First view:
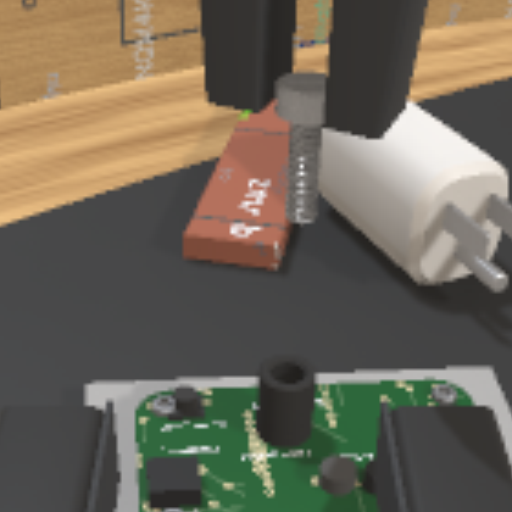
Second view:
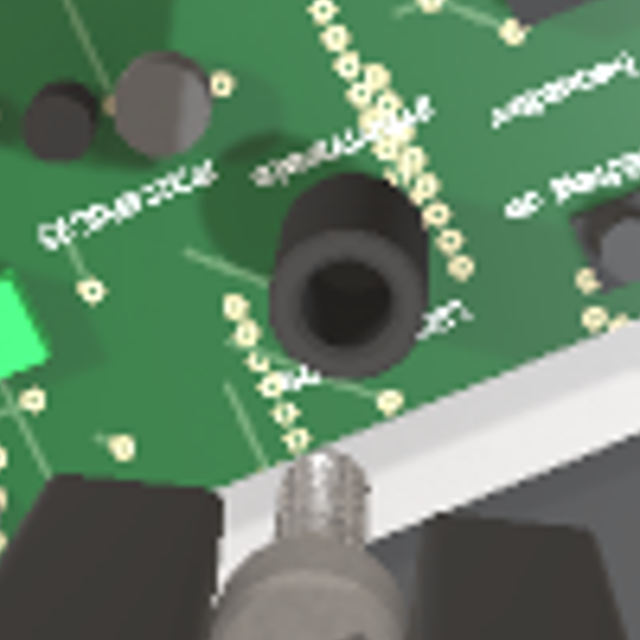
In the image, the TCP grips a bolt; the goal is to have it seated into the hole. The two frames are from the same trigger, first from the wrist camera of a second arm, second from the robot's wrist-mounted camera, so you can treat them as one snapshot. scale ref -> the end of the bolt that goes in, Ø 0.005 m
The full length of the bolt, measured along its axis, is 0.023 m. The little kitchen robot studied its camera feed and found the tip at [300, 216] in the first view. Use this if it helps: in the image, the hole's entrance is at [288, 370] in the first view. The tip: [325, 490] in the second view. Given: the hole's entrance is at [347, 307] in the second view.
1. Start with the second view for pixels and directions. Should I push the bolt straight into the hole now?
Yes. It's lined up and straight, so push it straight in.
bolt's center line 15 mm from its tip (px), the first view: [305, 130]
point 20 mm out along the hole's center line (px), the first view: [295, 274]
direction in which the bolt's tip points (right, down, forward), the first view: [-0.03, 0.77, 0.64]
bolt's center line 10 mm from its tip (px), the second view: [317, 561]
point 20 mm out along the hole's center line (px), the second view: [334, 416]
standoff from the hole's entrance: 30.6 mm
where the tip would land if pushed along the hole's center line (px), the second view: [346, 313]
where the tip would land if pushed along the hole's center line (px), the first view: [289, 369]
